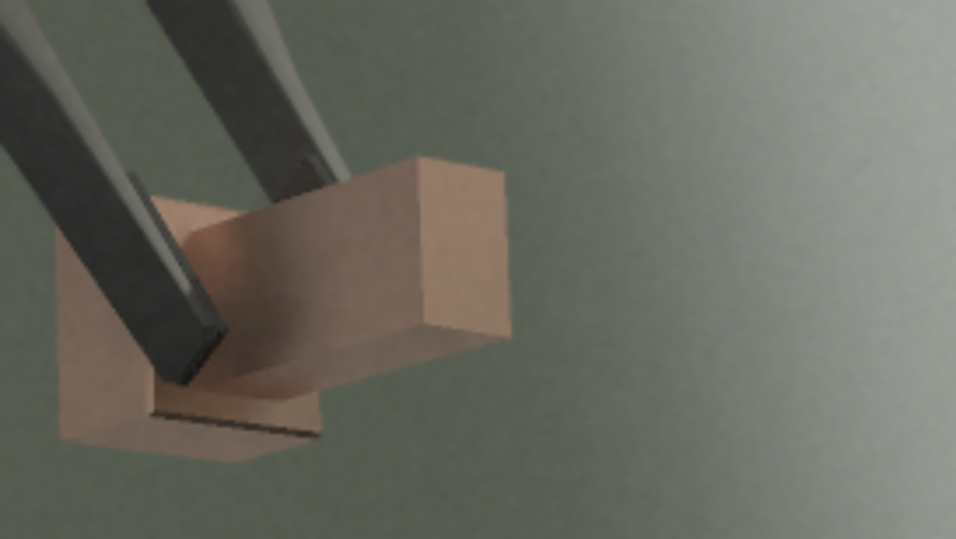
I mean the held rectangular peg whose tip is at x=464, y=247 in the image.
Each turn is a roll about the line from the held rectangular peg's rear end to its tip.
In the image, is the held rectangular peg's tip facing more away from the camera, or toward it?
Toward

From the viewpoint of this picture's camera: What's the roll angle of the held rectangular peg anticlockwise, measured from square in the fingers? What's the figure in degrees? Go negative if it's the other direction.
-12

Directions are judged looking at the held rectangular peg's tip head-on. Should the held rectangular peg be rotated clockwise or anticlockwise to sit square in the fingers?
Anticlockwise

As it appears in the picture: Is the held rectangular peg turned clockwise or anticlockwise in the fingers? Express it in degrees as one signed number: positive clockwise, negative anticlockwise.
12
